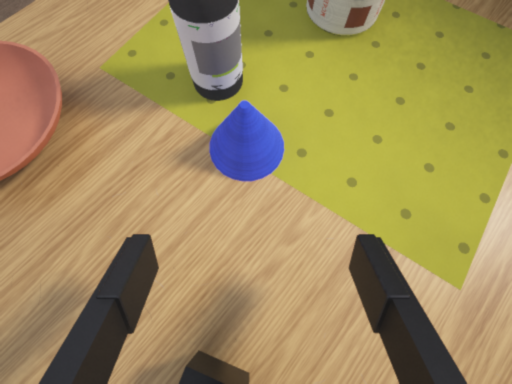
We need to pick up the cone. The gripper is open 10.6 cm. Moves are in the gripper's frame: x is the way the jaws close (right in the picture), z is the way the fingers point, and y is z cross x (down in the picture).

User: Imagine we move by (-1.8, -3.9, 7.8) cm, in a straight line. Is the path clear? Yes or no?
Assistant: Yes

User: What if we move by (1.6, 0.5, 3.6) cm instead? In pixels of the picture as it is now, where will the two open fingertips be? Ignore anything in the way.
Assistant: (197, 219) and (357, 219)
